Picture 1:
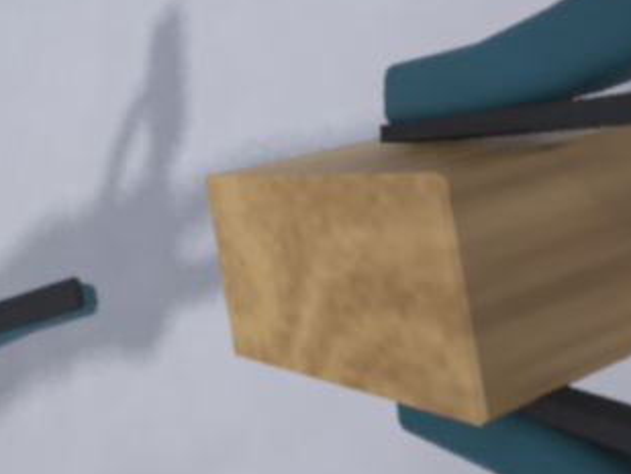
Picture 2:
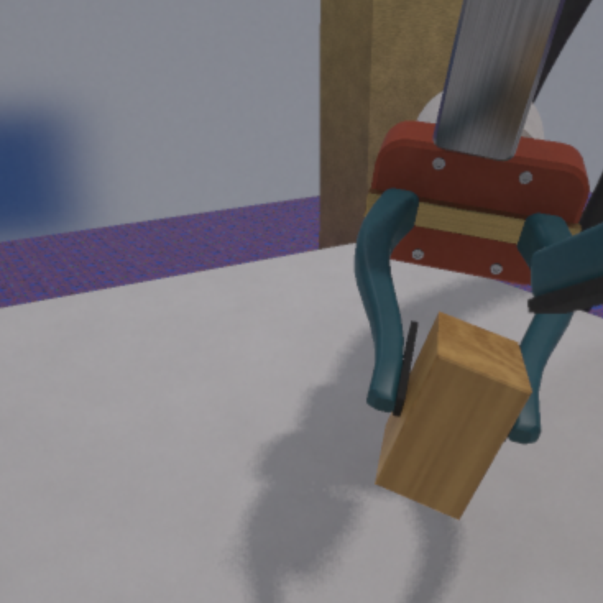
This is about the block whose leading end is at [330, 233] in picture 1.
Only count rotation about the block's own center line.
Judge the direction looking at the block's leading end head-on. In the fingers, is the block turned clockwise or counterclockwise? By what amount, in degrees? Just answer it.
Clockwise, 11 deg
